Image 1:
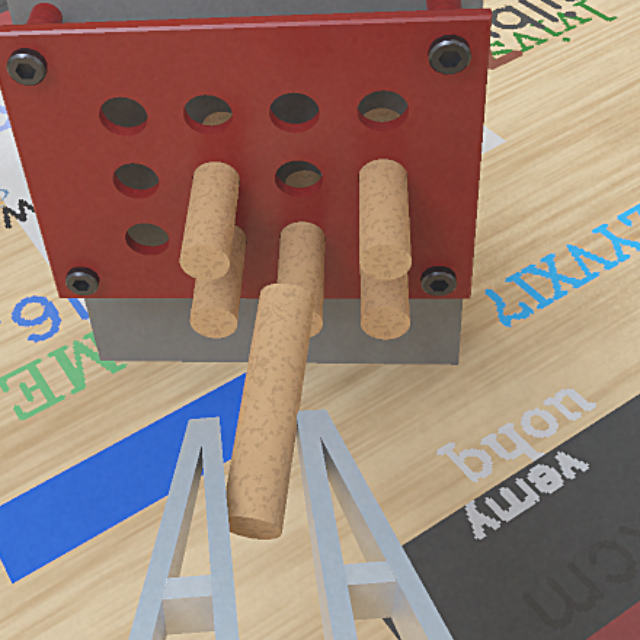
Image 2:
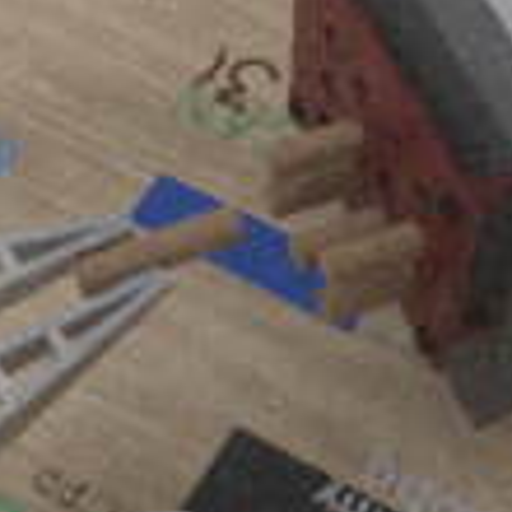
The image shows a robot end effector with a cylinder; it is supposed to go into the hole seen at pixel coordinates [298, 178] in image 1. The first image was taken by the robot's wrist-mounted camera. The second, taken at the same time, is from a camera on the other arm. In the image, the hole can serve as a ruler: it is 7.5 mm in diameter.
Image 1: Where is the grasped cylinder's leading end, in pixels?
[287, 297]
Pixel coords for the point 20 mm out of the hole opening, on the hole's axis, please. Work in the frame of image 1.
[293, 271]
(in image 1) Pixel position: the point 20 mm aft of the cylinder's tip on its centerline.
[265, 439]
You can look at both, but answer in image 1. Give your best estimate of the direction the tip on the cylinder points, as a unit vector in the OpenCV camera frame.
[0.18, -0.80, 0.57]
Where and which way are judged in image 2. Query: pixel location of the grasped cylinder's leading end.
[240, 220]
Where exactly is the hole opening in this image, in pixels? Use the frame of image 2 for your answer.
[386, 186]
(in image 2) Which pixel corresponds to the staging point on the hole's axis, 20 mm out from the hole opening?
[288, 219]
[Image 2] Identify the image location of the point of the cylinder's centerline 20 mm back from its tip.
[136, 259]
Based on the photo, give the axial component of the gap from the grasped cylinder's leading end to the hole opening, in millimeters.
29.5
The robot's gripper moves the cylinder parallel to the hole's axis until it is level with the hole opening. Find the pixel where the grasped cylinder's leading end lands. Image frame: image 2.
[387, 170]
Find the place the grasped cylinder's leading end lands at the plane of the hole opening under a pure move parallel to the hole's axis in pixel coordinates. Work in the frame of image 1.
[296, 154]
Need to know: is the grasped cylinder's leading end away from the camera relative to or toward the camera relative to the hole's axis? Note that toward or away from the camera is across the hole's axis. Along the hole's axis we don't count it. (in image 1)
Toward
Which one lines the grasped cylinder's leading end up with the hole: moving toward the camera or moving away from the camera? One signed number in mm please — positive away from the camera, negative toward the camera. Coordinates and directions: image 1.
4.8
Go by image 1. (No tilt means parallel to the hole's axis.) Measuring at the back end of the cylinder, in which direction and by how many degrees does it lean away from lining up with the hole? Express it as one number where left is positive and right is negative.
+5°
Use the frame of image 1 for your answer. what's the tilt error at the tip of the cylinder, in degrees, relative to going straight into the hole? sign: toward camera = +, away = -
+13°
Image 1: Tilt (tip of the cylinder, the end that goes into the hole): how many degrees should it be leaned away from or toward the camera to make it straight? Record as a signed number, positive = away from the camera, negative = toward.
13°
